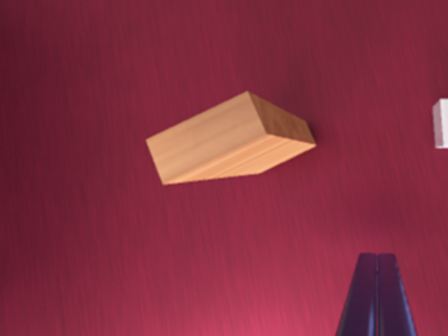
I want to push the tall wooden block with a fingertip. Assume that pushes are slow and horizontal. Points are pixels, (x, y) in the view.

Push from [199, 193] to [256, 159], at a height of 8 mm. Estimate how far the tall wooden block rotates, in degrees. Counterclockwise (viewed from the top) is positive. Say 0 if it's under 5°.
0
